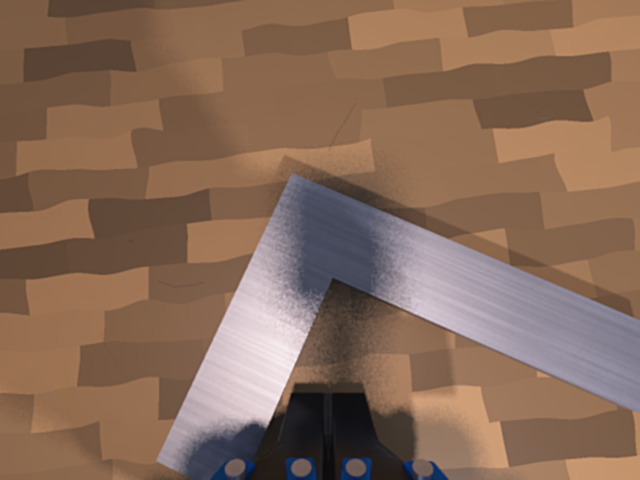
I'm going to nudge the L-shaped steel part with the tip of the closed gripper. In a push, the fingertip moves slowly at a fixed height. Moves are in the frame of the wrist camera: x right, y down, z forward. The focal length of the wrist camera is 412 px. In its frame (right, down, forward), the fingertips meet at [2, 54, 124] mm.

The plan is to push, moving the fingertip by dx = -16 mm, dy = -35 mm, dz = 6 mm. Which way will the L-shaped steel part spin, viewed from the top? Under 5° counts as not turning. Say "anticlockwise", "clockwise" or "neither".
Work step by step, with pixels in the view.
The push goes from [328, 419] to [278, 301].
In the view, it goes mostly up.
The center of mass is at [379, 314].
The push's line passes left of the center of mass.
Pushing up, left of the center of mass, turns it clockwise.
Answer: clockwise

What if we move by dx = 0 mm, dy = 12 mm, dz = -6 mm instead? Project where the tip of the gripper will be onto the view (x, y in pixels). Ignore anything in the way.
[328, 472]

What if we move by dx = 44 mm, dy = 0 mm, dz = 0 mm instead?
[475, 418]

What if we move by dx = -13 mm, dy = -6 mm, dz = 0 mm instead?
[285, 399]
